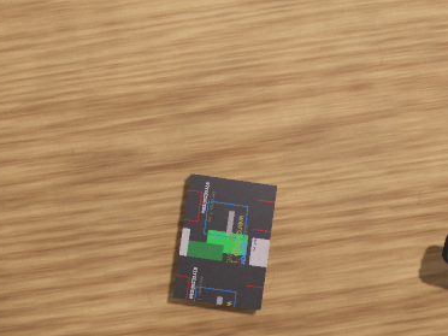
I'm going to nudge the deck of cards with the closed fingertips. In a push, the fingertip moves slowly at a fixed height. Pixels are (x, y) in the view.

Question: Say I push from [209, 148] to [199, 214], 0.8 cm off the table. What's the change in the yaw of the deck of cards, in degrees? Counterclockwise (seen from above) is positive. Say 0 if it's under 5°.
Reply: 20
